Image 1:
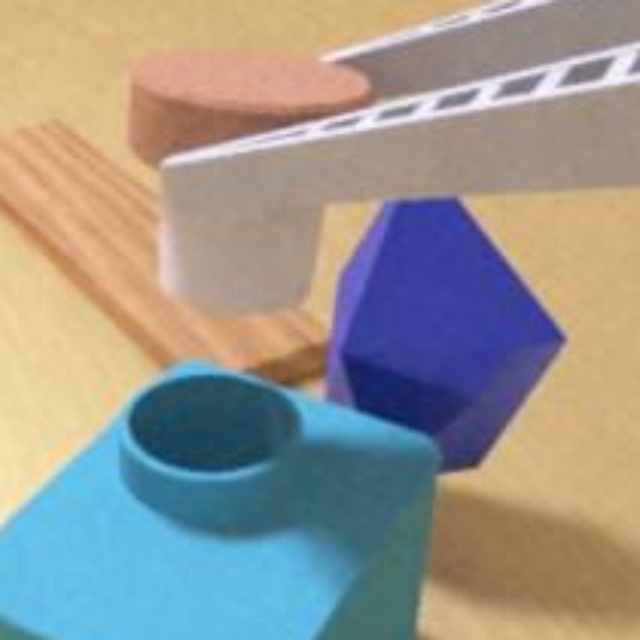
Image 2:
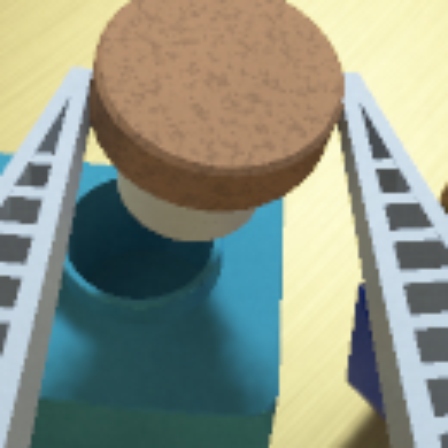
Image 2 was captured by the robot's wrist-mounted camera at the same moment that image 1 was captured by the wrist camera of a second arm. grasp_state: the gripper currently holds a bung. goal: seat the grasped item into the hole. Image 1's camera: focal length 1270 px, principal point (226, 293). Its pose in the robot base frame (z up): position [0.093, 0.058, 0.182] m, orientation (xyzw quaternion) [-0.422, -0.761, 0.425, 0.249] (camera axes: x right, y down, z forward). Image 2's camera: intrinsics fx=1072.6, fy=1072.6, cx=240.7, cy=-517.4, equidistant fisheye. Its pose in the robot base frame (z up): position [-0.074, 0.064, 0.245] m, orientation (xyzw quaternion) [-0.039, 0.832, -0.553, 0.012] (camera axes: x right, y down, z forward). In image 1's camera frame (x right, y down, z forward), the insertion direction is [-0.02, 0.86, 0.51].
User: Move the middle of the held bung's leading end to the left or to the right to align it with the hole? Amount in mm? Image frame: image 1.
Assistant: 4 mm left
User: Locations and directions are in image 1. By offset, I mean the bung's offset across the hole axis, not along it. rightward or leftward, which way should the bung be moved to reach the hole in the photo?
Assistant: leftward
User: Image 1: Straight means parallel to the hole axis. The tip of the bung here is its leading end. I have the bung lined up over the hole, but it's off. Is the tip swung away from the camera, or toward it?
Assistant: Toward the camera.
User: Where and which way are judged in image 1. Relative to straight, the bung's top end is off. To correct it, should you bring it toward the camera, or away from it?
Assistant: toward
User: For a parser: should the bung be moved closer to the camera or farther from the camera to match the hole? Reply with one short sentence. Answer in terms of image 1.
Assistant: It should be moved closer to the camera.
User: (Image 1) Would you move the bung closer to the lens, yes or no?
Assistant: Yes
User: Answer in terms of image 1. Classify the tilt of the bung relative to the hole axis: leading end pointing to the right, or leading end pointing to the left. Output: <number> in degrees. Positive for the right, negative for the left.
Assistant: -3
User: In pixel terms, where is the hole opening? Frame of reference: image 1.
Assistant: (210, 421)
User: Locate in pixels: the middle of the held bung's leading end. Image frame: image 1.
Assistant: (235, 283)
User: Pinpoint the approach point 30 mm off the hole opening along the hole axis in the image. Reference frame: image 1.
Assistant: (213, 264)
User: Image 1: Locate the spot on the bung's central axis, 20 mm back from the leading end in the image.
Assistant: (245, 167)
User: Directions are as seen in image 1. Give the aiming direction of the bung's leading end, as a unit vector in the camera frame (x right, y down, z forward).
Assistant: [-0.08, 0.92, 0.39]
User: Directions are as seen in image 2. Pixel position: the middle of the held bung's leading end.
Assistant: (189, 180)
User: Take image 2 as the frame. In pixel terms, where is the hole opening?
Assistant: (138, 235)
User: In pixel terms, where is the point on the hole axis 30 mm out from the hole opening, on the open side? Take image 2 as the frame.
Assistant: (130, 157)
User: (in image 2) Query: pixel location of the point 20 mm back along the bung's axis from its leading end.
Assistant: (207, 120)
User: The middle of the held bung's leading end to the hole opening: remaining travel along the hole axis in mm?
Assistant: 21 mm
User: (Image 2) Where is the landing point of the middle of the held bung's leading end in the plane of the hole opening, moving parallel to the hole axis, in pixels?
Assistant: (190, 234)
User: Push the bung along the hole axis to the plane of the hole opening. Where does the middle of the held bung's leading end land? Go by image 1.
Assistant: (232, 390)
